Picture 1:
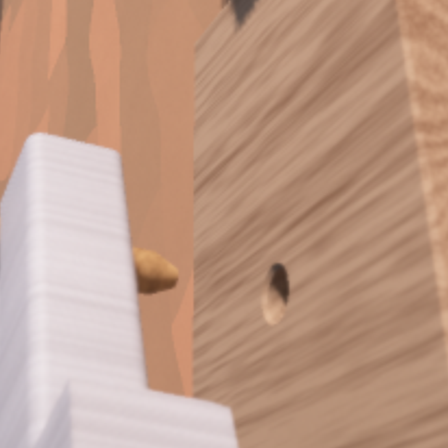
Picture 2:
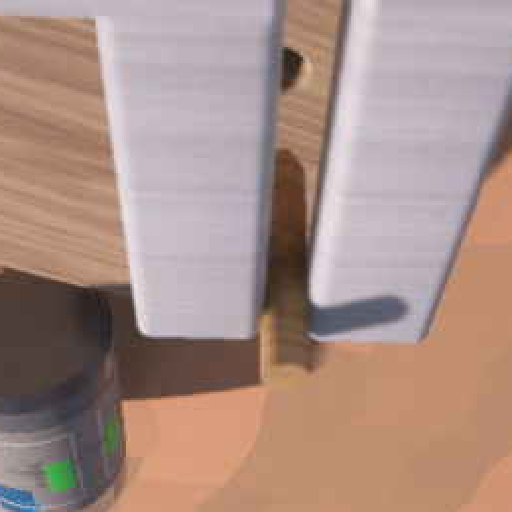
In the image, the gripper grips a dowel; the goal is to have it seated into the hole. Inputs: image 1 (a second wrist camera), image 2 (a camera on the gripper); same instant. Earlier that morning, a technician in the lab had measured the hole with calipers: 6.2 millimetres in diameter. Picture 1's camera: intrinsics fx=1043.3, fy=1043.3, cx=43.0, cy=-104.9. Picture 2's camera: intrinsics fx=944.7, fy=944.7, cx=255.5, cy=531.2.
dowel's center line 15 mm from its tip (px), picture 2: (284, 265)
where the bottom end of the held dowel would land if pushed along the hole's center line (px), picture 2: (282, 65)
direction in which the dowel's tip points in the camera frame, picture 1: [0.95, 0.26, 0.16]
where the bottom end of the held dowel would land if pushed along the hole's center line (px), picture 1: (276, 300)
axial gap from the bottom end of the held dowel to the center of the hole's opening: 13.3 mm
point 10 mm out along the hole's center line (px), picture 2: (281, 138)
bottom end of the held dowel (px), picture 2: (283, 155)
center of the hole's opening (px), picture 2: (281, 72)
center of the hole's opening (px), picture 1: (275, 293)
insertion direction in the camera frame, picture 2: [0.00, -0.93, 0.37]
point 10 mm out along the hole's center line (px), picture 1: (199, 276)
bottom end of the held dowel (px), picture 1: (174, 278)
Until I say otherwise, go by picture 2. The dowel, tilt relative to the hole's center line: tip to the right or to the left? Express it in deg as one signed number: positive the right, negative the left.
0
